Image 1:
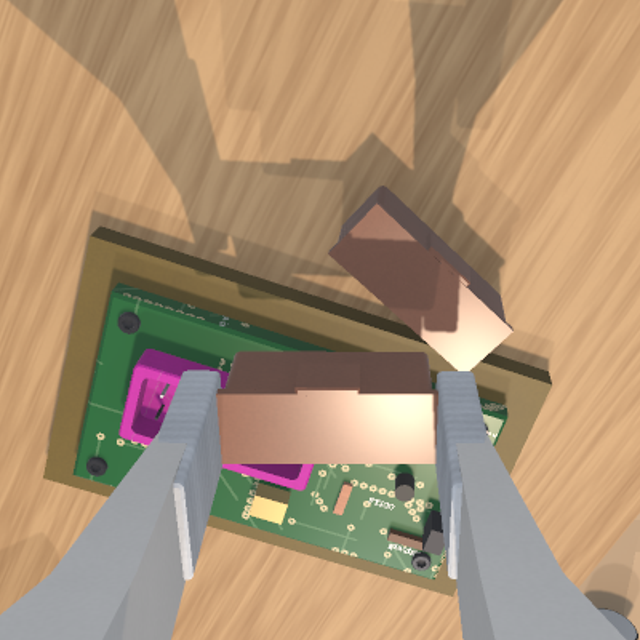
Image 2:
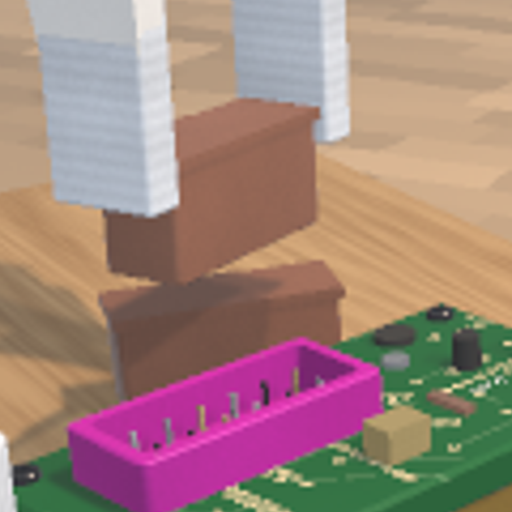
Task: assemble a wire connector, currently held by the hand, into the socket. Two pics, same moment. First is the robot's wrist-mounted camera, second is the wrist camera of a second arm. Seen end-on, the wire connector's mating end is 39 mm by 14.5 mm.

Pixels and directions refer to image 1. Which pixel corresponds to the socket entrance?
(222, 430)
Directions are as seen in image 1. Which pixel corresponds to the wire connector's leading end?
(332, 383)
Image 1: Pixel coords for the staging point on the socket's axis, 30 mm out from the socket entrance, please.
(192, 505)
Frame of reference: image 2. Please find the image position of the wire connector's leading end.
(217, 246)
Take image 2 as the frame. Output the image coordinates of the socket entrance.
(227, 395)
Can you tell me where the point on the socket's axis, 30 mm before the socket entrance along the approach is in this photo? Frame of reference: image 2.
(207, 202)
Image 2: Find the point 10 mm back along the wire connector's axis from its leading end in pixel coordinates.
(213, 185)
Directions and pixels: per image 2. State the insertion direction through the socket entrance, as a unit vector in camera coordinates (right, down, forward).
[0.02, 0.89, 0.45]
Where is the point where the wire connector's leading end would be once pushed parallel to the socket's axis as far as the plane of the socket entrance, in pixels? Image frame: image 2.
(224, 315)
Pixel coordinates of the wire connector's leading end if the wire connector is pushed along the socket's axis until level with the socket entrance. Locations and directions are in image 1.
(337, 358)
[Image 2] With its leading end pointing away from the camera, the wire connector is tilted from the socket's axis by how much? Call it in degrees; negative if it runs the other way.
-2
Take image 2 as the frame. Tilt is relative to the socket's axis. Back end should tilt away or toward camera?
toward
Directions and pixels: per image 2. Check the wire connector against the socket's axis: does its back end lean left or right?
right
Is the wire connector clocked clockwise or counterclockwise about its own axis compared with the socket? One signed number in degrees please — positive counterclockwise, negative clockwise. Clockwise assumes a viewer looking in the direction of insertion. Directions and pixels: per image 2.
18
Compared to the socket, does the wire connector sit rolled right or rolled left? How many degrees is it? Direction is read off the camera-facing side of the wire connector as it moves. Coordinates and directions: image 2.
18° right
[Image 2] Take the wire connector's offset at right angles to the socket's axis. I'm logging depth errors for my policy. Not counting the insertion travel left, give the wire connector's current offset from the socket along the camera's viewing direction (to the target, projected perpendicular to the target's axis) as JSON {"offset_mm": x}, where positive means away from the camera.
{"offset_mm": 32.3}
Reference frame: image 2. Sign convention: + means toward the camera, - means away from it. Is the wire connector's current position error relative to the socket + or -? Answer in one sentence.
The error is -.
